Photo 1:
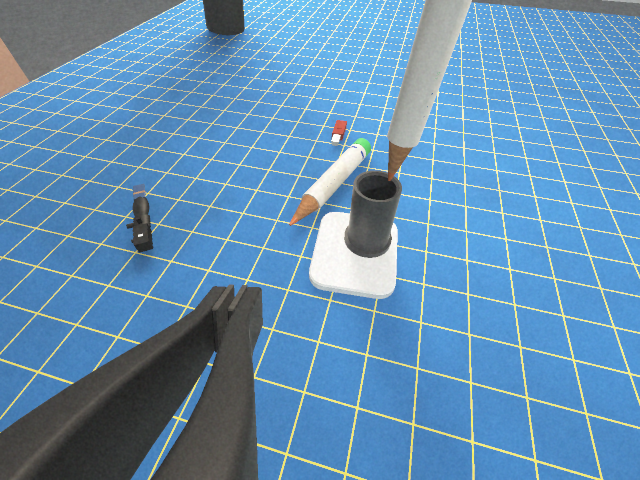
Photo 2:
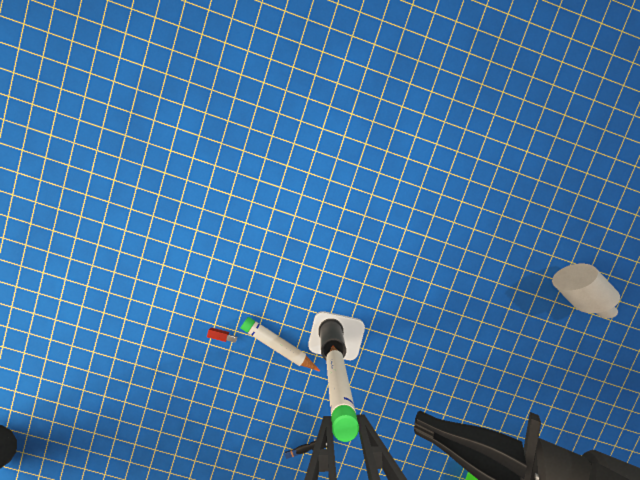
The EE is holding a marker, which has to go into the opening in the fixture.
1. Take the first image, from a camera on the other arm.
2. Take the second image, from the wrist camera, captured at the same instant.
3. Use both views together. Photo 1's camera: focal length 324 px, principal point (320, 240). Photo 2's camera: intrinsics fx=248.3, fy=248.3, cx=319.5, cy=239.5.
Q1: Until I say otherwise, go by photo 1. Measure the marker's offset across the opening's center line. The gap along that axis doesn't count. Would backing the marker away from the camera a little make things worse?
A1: Yes
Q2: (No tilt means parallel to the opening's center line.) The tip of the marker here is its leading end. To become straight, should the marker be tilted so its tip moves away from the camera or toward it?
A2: It should be tilted so its tip moves away from the camera.
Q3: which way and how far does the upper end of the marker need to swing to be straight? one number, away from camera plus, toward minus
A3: -2°
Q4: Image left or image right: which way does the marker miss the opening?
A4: Image right
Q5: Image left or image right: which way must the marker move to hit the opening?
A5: Image left
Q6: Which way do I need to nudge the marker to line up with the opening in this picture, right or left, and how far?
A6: Left, 5.6 mm
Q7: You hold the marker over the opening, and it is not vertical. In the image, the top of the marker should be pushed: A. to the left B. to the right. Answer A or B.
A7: A
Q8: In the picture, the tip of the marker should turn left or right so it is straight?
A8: right
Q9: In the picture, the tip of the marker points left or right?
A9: left
